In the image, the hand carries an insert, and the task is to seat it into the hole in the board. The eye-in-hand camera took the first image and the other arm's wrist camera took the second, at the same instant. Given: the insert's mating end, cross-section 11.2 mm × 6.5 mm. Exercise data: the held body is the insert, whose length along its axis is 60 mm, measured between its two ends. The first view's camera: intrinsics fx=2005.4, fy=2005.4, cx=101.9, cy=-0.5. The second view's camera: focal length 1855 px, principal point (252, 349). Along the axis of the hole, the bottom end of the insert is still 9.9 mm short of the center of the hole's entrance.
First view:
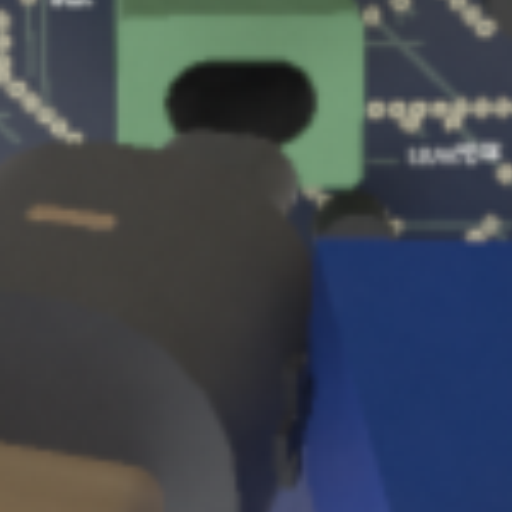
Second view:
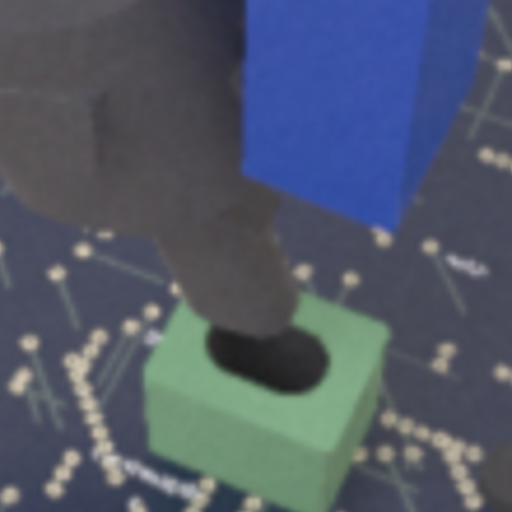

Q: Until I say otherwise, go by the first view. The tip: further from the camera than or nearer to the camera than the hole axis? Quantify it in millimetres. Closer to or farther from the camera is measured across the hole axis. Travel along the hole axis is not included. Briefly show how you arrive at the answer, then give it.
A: The first view: tip at (231, 167), hole at (241, 103)
The second view: tip at (247, 307), hole at (267, 351)
Let g be the gap along the axis, d the offset away from the first view's camera, and s the offset to the right in the first view
s ≈ -1.7 mm
In the first view it looks 4.6 mm out along the axis: 0.35 g + 0.94 d + 0.01 s = 4.6
In the second view it looks 3.9 mm out along the axis: 0.48 g - 0.86 d - 0.15 s = 3.9
Solving: g = 9.8 mm, d = 1.3 mm
So: Further, 1.3 mm

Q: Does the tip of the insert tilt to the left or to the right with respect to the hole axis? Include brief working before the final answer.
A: Tip at (231, 167)
30 mm back along its center line: (114, 343)
If it were straight, that would be at (266, 347)
The difference has a component of 149.0 px to the left
At about 16.12 px/mm, that's 149.0 / 16.12 = 9.2 mm
Its back end leans asin(9.2 / 30) = 18° that way, so its tip points to the right
So: Right
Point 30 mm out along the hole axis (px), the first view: (275, 257)
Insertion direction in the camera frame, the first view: [-0.01, -0.29, 0.96]
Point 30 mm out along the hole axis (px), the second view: (276, 173)
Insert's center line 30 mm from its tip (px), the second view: (141, 81)
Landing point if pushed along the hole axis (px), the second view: (246, 359)
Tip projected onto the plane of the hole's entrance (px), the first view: (222, 122)

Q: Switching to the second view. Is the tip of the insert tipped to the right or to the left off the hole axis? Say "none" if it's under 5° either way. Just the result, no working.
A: Right

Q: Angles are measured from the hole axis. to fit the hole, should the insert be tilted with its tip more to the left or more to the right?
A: left

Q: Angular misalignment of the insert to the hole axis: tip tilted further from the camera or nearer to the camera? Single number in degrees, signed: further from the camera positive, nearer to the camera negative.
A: -7
